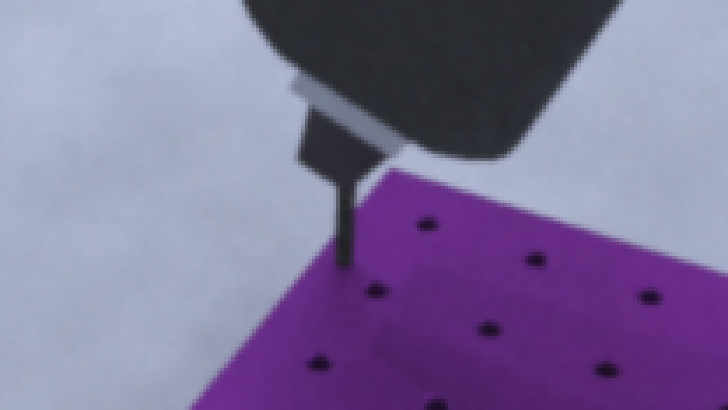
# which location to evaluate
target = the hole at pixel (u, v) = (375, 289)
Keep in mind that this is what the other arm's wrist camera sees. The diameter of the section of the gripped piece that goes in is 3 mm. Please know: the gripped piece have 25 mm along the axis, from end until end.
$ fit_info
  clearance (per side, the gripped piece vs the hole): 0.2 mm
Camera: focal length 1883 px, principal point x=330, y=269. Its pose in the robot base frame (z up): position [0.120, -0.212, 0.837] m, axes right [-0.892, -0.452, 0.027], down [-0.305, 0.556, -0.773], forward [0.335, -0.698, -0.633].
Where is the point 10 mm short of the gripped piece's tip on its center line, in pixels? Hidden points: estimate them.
x=345, y=208
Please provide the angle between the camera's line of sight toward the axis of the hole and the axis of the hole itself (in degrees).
50.1
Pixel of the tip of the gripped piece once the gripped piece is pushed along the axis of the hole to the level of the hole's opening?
x=343, y=264
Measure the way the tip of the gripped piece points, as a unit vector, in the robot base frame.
[0.00, 0.00, -1.00]
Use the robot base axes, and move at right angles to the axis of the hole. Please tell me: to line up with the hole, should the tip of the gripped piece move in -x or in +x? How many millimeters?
6.7 mm -x
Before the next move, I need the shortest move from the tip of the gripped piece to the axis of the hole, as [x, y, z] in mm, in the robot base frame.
[-6.7, 2.9, 0.0]
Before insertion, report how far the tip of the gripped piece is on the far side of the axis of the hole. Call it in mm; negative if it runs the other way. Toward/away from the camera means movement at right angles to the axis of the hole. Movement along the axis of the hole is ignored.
+5.4
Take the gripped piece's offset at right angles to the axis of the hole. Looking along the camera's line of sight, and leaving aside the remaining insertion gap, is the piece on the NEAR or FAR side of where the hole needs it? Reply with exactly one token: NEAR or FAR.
FAR
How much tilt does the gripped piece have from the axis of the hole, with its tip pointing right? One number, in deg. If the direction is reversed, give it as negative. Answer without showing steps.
0.0
